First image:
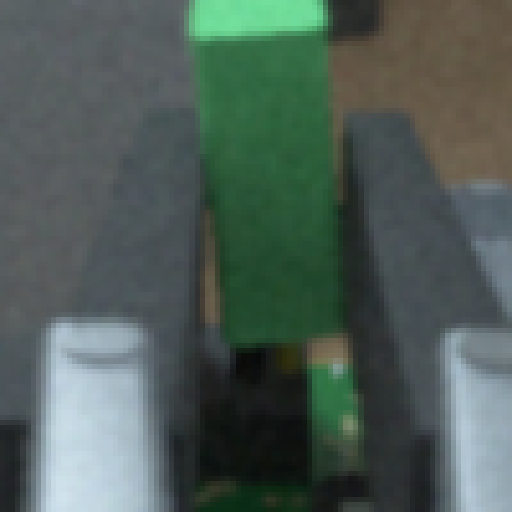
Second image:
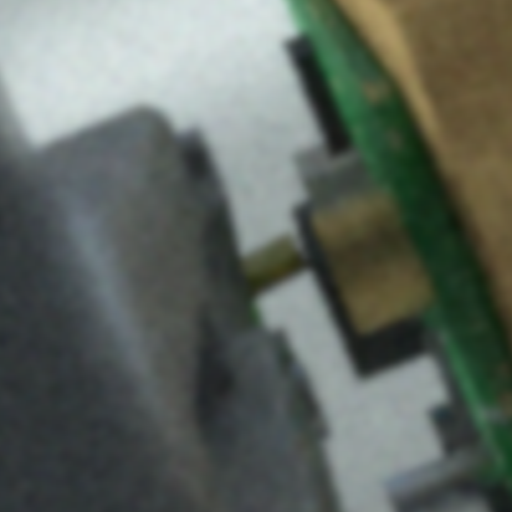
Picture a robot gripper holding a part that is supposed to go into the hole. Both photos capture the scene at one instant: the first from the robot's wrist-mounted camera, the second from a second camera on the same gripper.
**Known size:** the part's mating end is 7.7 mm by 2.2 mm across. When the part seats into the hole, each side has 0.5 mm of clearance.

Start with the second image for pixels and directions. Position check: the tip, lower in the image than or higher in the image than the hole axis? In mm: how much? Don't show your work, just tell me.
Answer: Higher, 4.1 mm

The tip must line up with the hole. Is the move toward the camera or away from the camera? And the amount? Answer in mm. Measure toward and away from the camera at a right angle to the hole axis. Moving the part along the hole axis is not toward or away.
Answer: Toward, 0.3 mm

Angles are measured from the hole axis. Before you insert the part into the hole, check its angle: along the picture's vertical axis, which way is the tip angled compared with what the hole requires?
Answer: Up

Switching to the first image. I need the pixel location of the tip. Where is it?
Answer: (287, 351)

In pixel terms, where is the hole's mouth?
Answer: (247, 362)

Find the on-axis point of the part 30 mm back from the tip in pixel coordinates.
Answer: (260, 41)

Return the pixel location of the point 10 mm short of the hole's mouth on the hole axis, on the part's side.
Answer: (249, 259)

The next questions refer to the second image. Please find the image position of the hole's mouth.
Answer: (321, 291)

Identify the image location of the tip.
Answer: (299, 249)

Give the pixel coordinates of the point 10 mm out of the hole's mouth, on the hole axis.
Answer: (218, 332)

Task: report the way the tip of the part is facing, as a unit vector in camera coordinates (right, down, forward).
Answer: [0.87, -0.48, -0.06]

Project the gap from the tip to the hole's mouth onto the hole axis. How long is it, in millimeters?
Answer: 0.4 mm

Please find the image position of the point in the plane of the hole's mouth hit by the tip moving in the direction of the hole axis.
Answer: (303, 248)

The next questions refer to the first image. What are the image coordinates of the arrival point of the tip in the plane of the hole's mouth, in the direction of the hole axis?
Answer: (287, 355)

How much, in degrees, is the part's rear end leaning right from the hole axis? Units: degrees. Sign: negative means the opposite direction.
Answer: -6

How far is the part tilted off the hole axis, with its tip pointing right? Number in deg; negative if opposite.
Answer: 6

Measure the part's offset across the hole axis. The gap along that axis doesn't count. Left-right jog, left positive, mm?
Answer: 3.7 mm
